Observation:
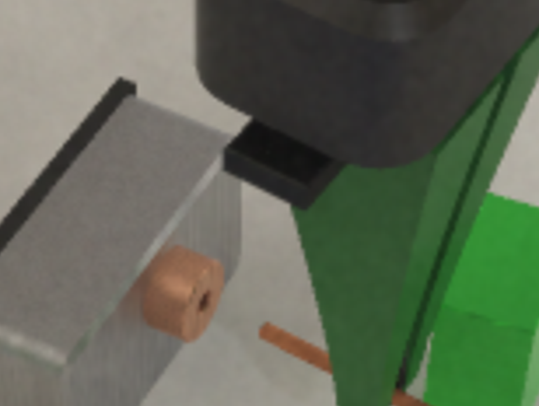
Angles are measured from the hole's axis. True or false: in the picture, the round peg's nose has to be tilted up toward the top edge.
False
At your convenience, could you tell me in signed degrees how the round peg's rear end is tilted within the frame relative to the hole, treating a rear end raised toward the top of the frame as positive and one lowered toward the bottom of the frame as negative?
-4°
